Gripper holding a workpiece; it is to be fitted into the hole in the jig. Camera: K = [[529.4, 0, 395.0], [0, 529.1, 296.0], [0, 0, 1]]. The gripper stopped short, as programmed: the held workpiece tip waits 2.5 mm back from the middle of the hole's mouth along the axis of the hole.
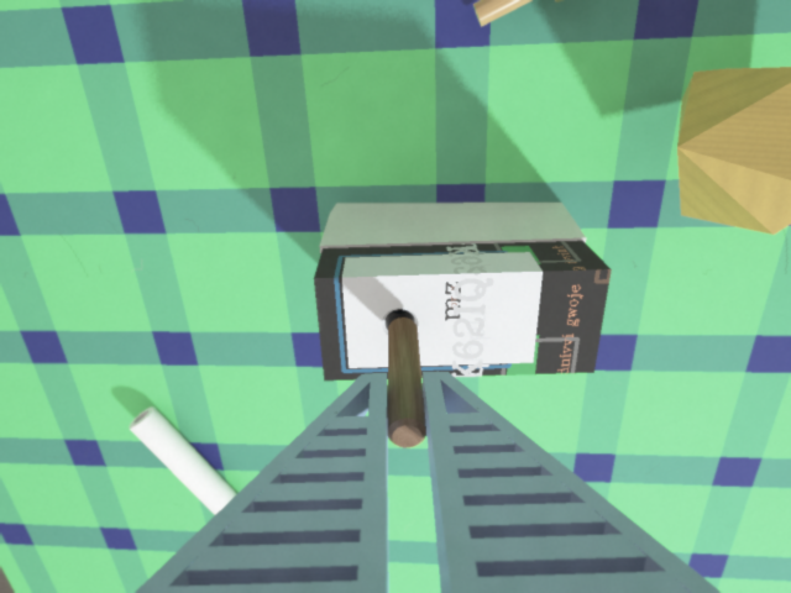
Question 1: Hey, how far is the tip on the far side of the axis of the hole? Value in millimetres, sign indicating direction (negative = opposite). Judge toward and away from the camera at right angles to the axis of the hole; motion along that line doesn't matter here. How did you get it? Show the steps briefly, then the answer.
Tip at (402,328), hole at (400,323)
Gap along the axis ≈ 2.5 mm
Pushed straight in, it lands at (402,322)
Its miss has a component of 1.1 px toward the camera
Scale that way ≈ 4.18 px/mm
Offset = 1.1 / 4.18 = 0.3 mm
Answer: -0.3
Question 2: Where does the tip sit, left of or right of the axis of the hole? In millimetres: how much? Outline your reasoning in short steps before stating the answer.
Tip at (402,328), hole at (400,323)
Gap along the axis ≈ 2.5 mm
Pushed straight in, it lands at (402,322)
Its miss has a component of 2.6 px right
Scale that way ≈ 4.78 px/mm
Offset = 2.6 / 4.78 = 0.5 mm
Answer: 0.5 mm right
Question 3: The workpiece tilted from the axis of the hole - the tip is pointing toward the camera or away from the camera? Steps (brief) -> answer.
If it were straight, the workpiece would be seen about 30° from end-on
It's seen about 32° from end-on
Its tail end leans 32 - 30 = 2° away from the camera, so its tip points toward the camera
Answer: toward
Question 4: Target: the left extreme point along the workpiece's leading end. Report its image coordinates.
(391,329)
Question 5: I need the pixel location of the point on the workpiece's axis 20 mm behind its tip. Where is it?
(405,390)
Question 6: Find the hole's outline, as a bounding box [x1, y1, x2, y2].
[384, 310, 415, 337]
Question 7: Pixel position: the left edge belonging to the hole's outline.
(384,324)
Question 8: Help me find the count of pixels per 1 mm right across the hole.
4.8
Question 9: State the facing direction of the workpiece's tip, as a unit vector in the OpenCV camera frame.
[-0.01, -0.48, 0.88]
